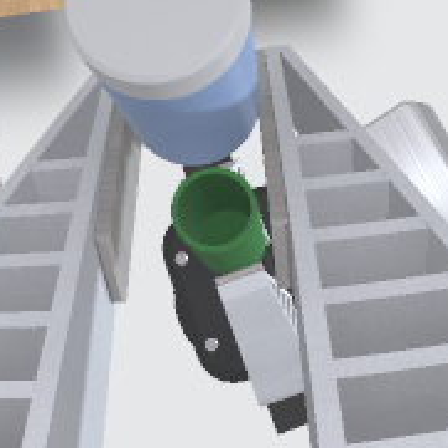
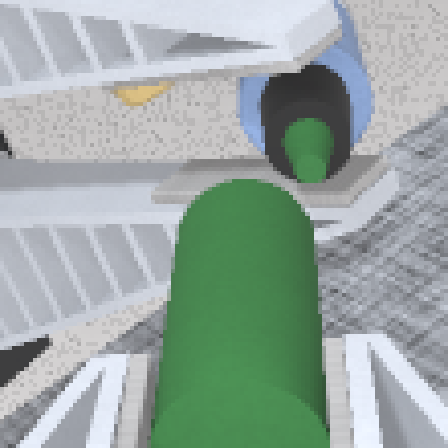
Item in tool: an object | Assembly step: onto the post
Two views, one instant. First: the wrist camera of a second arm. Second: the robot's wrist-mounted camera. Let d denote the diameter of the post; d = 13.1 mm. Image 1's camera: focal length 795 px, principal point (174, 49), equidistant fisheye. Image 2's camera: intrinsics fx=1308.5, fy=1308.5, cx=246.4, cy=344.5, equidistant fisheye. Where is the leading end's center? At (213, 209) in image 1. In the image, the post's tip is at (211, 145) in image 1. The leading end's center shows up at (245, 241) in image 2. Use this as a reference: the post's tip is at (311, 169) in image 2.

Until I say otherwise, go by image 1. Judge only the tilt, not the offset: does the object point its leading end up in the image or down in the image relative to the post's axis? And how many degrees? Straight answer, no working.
0 degrees
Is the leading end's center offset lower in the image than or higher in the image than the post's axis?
lower
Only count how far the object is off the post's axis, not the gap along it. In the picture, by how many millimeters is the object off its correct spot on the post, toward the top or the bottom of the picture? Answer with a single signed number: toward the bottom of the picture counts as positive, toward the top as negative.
+9.1 mm
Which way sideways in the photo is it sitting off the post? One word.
left
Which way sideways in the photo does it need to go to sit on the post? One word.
right
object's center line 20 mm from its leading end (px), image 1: (222, 226)
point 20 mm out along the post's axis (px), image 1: (220, 171)
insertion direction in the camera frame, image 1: [-0.14, -0.37, -0.92]
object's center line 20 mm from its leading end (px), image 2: (243, 322)
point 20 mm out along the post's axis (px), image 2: (316, 237)
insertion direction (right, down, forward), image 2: [0.01, -0.49, 0.87]
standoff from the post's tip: 11.7 mm
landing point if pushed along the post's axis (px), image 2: (246, 202)
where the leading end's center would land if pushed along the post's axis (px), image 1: (207, 197)
